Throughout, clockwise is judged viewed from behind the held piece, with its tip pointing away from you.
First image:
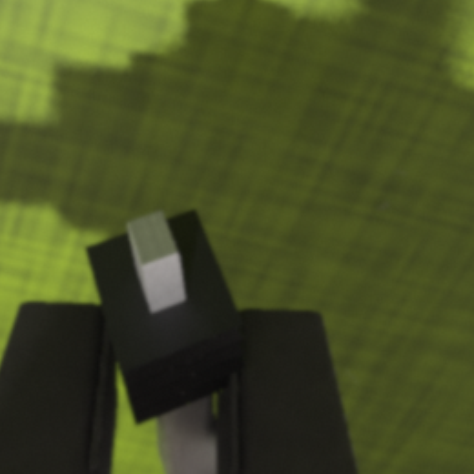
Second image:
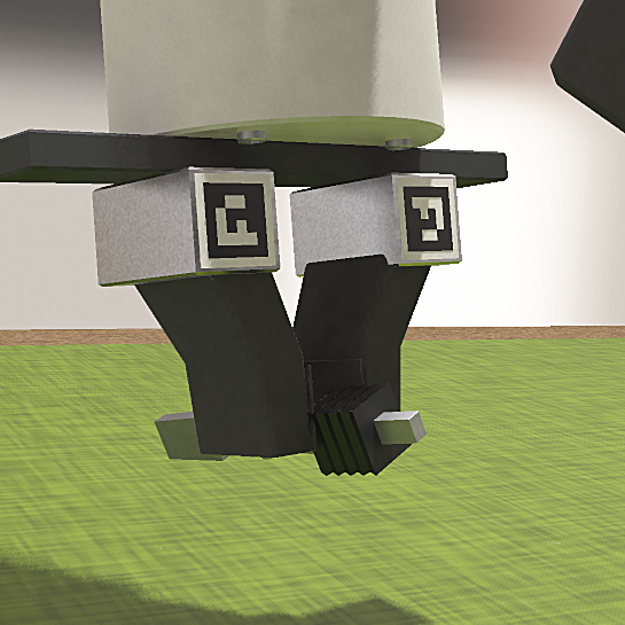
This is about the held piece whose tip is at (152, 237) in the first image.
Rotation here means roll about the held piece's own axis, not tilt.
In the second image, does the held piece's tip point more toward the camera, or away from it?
Toward

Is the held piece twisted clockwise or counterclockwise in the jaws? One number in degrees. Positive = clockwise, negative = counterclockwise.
+21
